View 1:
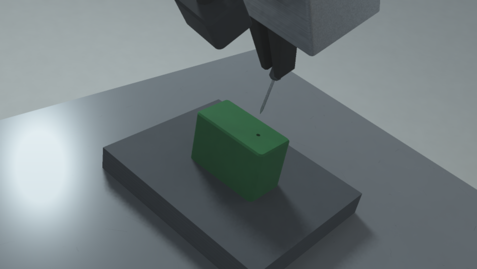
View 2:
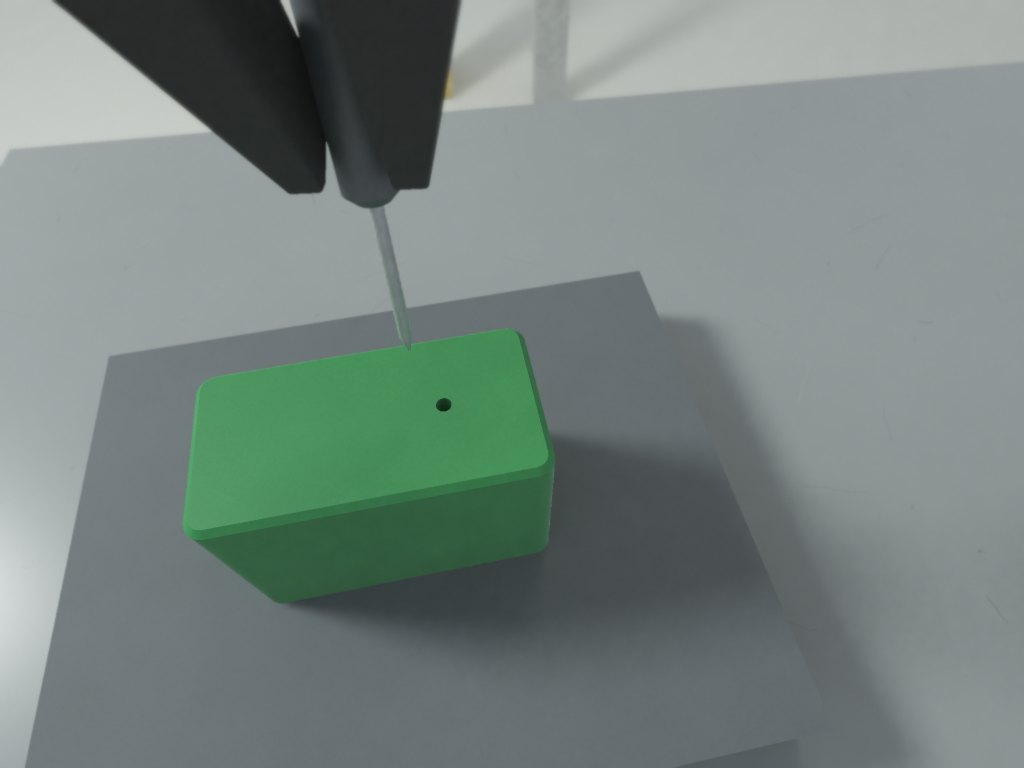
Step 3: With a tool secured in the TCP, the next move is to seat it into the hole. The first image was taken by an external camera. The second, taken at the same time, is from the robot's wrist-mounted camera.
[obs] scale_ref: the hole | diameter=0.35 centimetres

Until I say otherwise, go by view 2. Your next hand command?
Swing the tool's rear end 15° nearer to the camera, pivoting on its bottom. Shift the tool 0.4 cm to the right and 0.3 cm nearer to the camera. Then slide it straight in.
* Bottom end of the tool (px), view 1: [260, 113]
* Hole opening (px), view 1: [258, 135]
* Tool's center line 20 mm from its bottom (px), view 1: [268, 92]
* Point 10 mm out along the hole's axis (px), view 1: [260, 125]
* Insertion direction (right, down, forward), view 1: [-0.17, 0.81, 0.57]
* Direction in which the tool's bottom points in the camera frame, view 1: [-0.34, 0.87, 0.37]
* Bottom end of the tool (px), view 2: [409, 351]
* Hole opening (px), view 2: [443, 404]
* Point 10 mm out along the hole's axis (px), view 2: [438, 379]
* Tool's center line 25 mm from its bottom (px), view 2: [382, 236]
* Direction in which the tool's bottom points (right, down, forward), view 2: [0.07, 0.75, 0.66]
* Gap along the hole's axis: 1.8 cm
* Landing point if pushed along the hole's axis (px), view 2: [422, 399]
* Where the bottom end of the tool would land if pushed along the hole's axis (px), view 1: [256, 131]

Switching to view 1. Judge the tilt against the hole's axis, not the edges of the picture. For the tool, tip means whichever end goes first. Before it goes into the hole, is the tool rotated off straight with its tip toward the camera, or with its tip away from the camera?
It's rotated with its tip toward the camera.

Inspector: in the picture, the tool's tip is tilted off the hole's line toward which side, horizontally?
Left
